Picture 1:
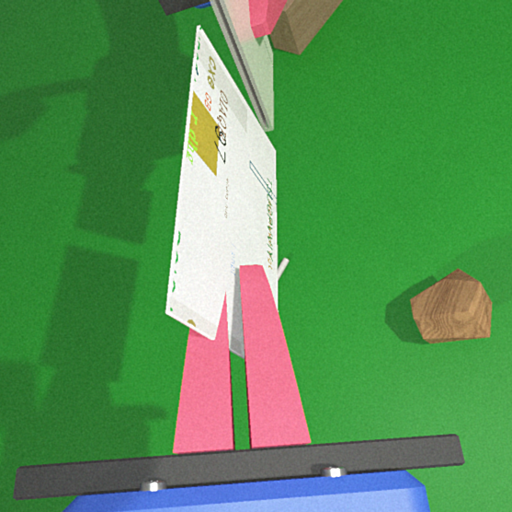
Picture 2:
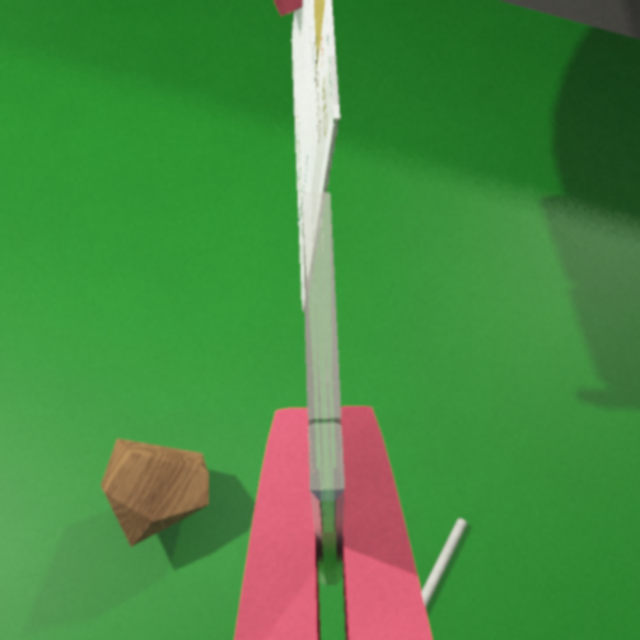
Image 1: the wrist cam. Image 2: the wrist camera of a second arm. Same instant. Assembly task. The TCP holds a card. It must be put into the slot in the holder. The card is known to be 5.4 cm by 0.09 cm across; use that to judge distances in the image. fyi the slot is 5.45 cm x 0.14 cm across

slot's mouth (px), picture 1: (245, 73)
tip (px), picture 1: (242, 97)
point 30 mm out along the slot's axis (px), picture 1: (243, 140)
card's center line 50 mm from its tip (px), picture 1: (238, 225)
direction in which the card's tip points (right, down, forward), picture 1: [0.01, -0.89, 0.45]
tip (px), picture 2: (317, 233)
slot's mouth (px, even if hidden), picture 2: (320, 305)
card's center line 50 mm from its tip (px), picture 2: (307, 44)
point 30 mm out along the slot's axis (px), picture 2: (315, 178)
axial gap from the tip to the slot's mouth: 14.1 mm
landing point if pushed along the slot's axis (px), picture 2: (319, 297)
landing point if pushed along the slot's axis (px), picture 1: (243, 67)

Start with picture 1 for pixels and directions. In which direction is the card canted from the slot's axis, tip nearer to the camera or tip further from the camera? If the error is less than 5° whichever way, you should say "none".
none

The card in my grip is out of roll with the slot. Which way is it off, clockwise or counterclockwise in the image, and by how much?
Counterclockwise, by 8°.

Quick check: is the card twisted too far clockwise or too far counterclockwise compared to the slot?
counterclockwise

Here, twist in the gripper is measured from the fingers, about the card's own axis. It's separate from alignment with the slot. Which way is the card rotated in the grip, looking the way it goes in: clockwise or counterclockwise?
counterclockwise

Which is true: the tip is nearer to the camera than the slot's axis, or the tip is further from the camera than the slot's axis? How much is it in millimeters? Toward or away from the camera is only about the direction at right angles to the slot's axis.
nearer, 2.4 mm

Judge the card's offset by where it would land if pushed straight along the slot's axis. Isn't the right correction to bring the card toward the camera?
No

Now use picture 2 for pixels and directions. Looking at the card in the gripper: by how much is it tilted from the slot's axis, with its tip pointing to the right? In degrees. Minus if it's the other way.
1

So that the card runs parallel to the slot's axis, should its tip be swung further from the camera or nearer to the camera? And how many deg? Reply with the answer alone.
nearer, 1°

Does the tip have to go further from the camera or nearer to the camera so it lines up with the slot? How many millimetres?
further, 2.5 mm

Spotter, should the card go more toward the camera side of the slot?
No
